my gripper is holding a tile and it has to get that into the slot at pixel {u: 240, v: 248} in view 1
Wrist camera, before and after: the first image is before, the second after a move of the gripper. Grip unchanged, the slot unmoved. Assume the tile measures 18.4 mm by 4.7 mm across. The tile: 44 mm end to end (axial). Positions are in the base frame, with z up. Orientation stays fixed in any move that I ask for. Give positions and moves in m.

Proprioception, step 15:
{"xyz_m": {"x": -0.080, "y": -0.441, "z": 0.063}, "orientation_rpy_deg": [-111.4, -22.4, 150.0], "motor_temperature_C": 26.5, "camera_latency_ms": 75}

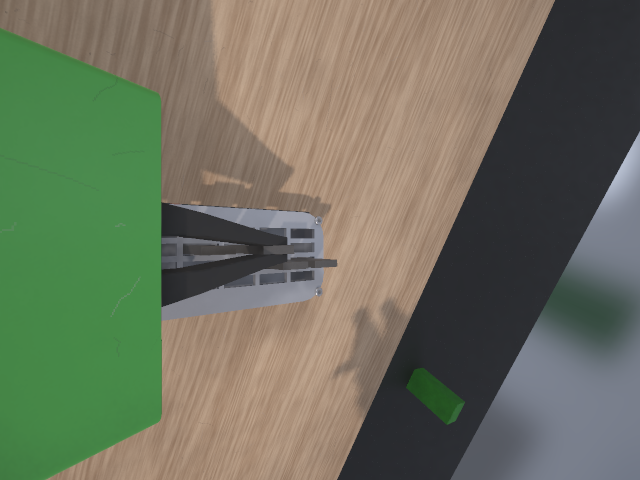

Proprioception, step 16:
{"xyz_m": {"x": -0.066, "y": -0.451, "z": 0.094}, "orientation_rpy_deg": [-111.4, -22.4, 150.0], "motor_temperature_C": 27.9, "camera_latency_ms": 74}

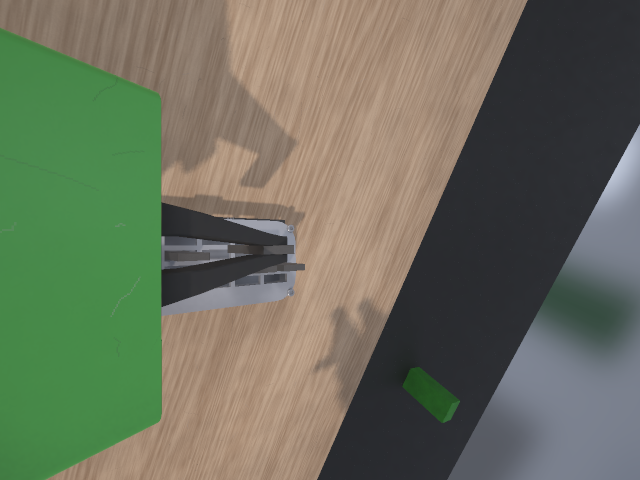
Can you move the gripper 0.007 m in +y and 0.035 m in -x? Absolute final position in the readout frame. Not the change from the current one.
{"x": -0.101, "y": -0.444, "z": 0.094}
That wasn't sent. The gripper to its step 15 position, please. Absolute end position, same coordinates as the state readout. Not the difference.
{"x": -0.080, "y": -0.441, "z": 0.063}
